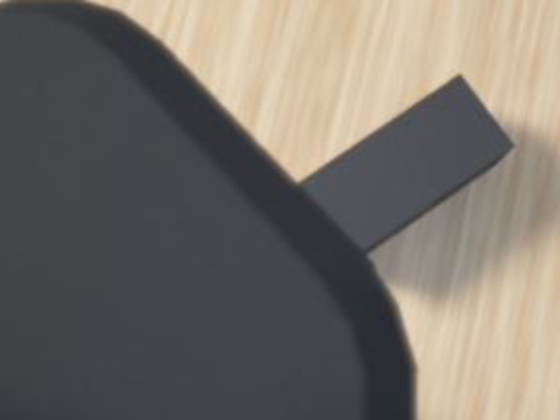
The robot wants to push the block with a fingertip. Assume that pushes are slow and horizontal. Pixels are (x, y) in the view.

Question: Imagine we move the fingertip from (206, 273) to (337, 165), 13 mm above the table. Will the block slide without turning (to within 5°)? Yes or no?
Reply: No
